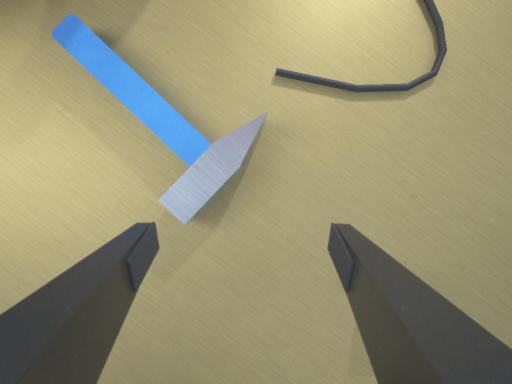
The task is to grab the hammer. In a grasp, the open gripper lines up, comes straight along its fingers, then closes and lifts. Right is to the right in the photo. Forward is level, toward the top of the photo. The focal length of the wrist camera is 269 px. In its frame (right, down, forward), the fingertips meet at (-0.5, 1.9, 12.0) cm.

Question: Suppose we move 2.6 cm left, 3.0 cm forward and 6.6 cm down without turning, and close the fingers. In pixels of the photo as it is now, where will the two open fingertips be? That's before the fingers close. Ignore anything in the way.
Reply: (153, 176) and (264, 177)

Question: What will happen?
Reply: The fingers miss it, and close on air.

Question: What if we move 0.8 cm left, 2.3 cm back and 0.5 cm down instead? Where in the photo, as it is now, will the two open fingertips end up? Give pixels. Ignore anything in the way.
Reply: (145, 284) and (309, 284)

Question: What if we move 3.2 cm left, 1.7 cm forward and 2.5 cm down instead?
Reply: (114, 197) and (256, 198)

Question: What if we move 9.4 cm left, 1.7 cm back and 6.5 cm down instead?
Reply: (51, 245) and (164, 245)

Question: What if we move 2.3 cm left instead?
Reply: (106, 235) and (278, 236)

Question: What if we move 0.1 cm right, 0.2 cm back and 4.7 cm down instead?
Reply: (185, 226) and (308, 227)

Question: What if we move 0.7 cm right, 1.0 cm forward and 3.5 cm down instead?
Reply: (191, 208) and (322, 209)

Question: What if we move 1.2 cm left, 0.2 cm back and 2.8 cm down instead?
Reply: (153, 230) and (292, 230)

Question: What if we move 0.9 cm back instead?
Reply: (157, 256) and (329, 257)
